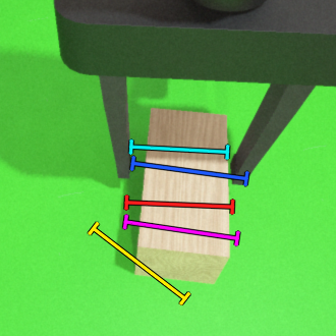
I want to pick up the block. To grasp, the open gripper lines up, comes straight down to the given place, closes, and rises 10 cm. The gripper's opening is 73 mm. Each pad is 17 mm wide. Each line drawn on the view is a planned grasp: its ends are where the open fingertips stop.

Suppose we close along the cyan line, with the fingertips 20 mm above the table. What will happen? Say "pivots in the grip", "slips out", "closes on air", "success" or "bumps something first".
success
